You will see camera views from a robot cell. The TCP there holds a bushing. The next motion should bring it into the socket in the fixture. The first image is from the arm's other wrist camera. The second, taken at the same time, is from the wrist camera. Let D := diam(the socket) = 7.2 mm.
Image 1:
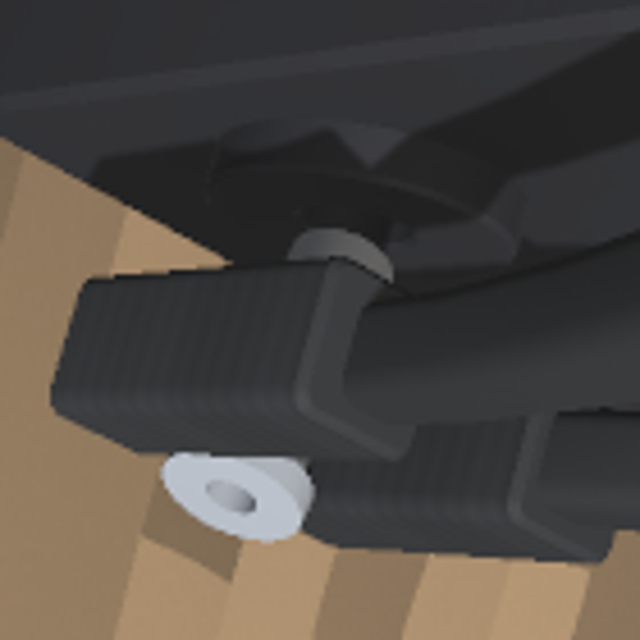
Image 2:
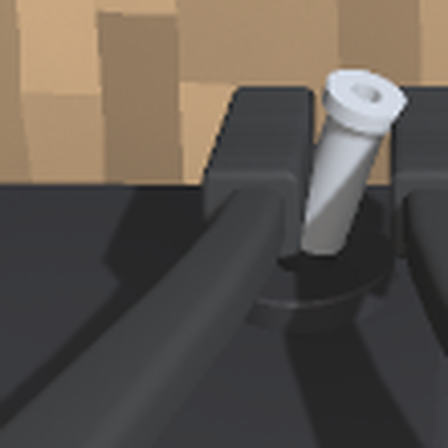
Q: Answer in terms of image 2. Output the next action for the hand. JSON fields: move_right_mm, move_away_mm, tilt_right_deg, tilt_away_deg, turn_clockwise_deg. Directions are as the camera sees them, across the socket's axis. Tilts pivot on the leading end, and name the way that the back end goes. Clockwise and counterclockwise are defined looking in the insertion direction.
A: {"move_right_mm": -1.1, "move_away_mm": 1.1, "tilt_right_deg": -19, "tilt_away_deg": 10, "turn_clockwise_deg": 0}
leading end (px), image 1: [342, 262]
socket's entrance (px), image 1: [355, 228]
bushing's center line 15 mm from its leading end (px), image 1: [256, 444]
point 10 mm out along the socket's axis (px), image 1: [318, 373]
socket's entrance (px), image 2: [307, 254]
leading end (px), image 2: [316, 234]
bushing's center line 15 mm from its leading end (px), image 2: [355, 124]
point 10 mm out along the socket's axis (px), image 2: [302, 173]
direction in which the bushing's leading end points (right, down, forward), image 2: [-0.30, 0.87, 0.40]
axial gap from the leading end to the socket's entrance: 2.9 mm
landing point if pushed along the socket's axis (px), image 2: [317, 258]
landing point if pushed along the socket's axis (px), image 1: [353, 220]

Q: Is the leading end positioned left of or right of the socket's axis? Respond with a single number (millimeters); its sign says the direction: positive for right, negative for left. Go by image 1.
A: -0.2

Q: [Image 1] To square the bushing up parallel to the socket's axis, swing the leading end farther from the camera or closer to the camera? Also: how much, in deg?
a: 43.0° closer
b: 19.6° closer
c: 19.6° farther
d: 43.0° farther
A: b

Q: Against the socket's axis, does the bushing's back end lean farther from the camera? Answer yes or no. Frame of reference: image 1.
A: no
